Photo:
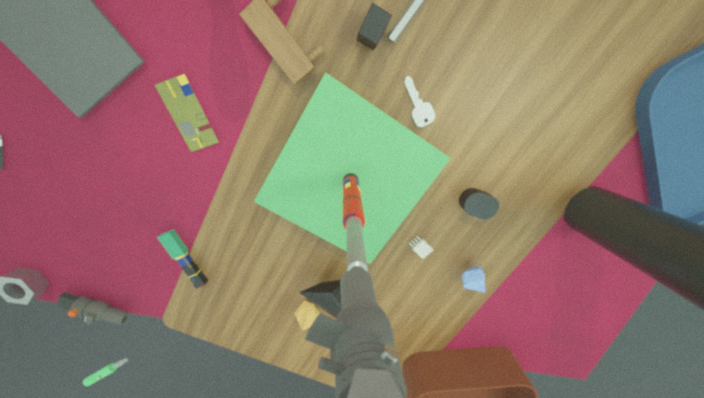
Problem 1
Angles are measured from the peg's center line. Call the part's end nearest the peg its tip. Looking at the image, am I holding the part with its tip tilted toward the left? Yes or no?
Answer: Yes
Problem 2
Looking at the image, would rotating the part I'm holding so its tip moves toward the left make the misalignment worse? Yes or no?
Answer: Yes
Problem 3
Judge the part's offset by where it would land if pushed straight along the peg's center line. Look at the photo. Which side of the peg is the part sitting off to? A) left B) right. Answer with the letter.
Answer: A
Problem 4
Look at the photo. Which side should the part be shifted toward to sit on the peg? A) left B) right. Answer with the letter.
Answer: B
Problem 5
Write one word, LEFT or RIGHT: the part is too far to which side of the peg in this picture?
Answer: LEFT
